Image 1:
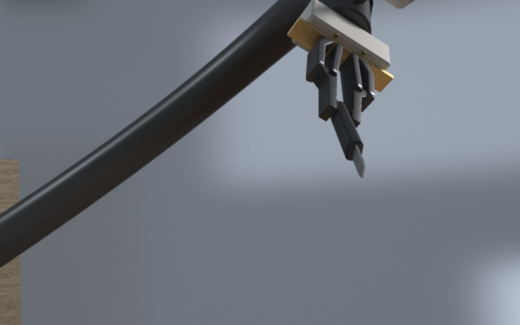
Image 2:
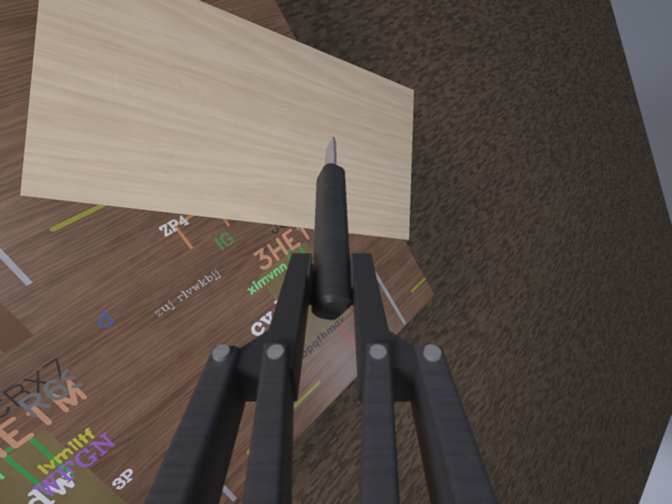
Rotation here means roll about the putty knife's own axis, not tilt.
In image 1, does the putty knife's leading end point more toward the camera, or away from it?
toward
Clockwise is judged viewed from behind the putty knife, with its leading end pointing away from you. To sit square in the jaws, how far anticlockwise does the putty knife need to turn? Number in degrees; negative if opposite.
+27
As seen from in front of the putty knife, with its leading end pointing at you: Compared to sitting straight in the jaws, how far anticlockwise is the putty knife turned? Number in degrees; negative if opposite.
+27
